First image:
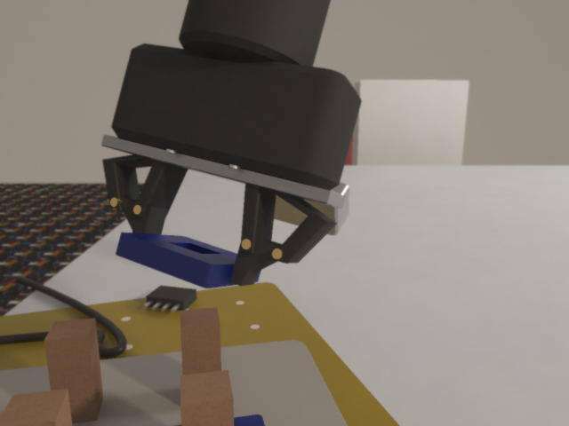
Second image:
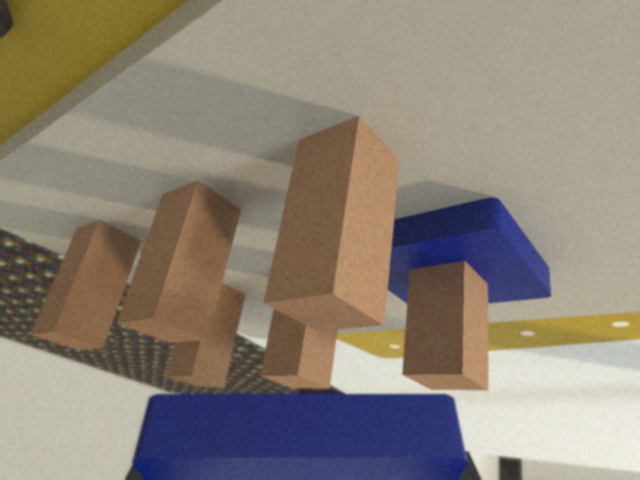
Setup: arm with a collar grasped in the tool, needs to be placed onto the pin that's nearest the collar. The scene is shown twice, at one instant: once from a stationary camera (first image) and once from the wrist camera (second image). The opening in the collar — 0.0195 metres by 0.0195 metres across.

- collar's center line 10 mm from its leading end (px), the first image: [196, 248]
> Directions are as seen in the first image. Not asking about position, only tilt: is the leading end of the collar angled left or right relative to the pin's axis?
left
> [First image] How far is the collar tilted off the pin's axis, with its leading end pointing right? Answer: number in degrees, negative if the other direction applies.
-17
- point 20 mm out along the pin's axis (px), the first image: [197, 279]
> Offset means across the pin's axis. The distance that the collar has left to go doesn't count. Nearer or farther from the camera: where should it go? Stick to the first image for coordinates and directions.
farther
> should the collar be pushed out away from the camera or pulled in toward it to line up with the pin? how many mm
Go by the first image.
pushed out away from the camera, 4 mm
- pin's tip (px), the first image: [199, 316]
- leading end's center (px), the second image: [304, 452]
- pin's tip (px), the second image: [323, 314]
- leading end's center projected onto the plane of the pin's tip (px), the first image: [193, 321]
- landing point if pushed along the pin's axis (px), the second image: [324, 322]
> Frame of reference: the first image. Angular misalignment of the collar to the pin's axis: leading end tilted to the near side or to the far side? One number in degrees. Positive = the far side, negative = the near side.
-9
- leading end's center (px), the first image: [190, 269]
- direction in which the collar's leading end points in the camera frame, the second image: [0.00, -0.72, 0.70]
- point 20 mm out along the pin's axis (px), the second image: [309, 410]
